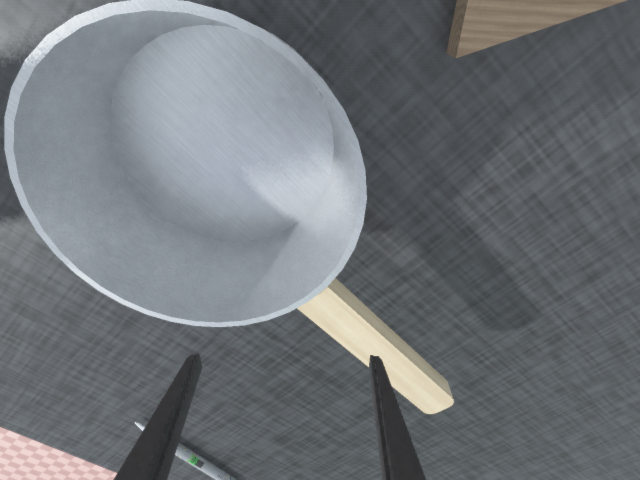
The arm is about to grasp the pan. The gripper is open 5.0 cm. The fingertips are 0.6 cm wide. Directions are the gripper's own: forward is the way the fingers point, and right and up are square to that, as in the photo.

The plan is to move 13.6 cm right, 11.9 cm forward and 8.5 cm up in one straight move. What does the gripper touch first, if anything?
Nothing

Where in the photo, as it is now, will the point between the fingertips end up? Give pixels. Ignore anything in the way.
(611, 12)

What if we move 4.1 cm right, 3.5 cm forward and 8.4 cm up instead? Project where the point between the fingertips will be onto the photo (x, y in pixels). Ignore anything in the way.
(441, 33)

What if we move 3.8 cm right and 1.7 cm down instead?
(405, 397)

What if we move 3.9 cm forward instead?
(293, 279)

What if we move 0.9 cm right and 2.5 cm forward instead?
(316, 304)
